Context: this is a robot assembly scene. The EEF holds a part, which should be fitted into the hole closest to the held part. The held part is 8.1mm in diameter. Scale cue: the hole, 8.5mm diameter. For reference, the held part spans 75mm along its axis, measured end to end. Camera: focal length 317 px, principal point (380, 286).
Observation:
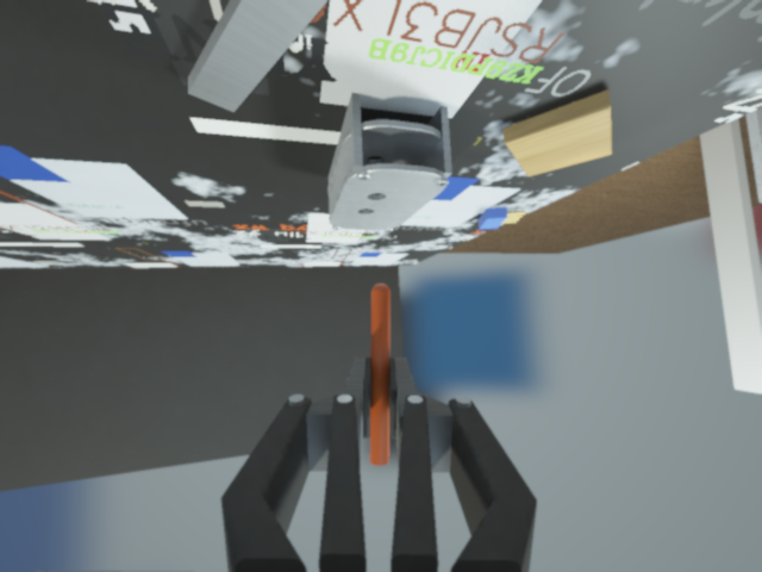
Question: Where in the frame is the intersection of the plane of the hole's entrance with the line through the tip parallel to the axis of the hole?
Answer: (377, 198)
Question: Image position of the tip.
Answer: (380, 283)
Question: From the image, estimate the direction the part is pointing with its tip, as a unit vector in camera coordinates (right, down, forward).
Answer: [0.01, -1.00, 0.08]
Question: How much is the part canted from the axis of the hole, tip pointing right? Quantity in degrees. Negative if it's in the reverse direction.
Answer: 3
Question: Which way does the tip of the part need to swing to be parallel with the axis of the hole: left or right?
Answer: Left
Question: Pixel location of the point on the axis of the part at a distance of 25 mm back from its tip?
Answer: (380, 341)
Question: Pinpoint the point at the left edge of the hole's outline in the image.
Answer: (367, 197)
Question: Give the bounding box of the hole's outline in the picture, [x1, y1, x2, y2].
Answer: [367, 193, 386, 200]
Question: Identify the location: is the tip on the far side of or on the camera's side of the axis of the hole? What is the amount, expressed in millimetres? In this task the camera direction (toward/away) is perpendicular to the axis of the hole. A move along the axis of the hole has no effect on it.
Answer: 2.6 mm to the far side
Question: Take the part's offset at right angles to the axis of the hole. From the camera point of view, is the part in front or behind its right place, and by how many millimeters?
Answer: Behind, 2.6 mm
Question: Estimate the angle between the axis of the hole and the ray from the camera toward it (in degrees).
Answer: 69
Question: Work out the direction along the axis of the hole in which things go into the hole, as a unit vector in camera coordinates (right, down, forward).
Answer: [-0.05, -1.00, 0.08]
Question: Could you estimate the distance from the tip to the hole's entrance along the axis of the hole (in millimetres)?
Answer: 38.5
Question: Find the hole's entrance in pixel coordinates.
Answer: (376, 196)
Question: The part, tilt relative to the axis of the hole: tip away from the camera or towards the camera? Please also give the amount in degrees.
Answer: 0 degrees
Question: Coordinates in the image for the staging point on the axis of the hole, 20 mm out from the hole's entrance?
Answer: (378, 241)
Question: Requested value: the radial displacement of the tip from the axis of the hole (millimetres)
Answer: 2.6
